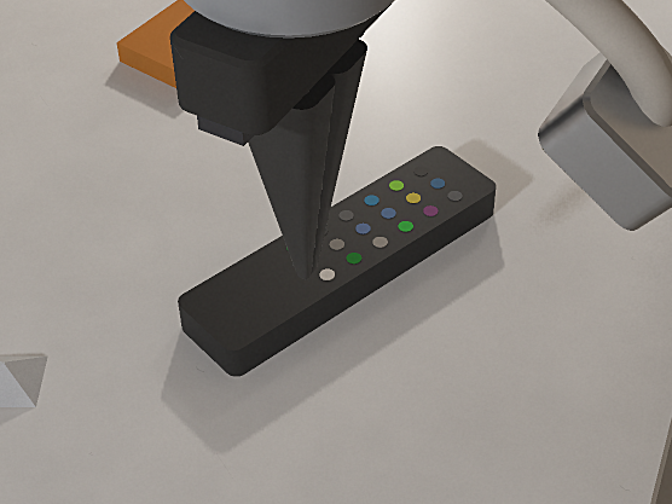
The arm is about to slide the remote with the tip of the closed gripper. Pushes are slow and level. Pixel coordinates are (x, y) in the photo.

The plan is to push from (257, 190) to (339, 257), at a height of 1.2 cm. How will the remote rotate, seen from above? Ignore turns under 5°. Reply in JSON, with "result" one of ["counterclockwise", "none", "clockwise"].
{"result": "counterclockwise"}
